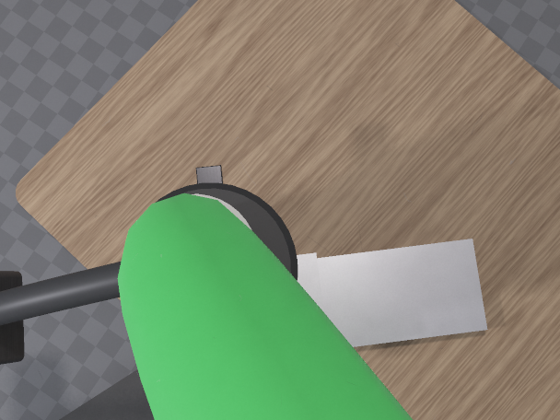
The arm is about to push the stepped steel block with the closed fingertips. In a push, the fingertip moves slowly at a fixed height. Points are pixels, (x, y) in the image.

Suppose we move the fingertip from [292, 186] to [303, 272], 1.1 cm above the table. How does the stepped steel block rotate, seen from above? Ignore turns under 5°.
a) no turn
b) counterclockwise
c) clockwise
b
